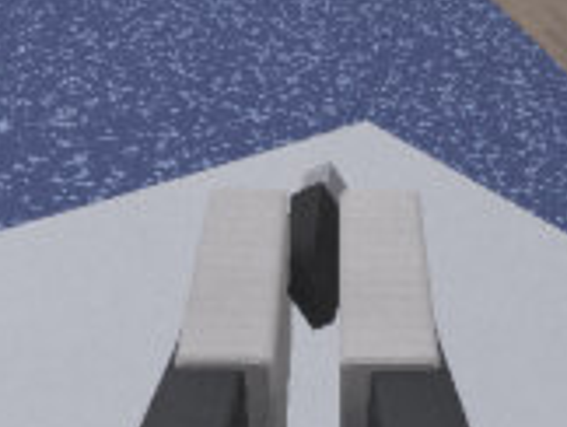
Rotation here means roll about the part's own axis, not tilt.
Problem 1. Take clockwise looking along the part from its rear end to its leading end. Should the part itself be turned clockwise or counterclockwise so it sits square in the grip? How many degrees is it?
clockwise, 29 degrees

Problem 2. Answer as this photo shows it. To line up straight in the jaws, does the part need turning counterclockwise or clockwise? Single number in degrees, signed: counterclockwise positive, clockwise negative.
-29
